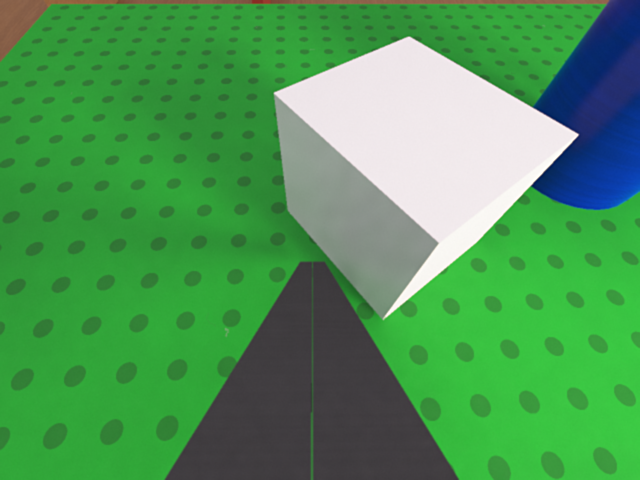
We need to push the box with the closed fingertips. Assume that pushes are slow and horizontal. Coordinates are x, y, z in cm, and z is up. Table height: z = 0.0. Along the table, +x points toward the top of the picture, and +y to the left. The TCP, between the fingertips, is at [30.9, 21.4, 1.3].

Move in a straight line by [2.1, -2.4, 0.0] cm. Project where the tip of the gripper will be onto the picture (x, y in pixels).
[357, 232]

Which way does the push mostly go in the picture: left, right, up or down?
right

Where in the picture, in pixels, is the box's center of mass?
[395, 182]

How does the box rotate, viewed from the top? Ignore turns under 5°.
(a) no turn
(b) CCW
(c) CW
a
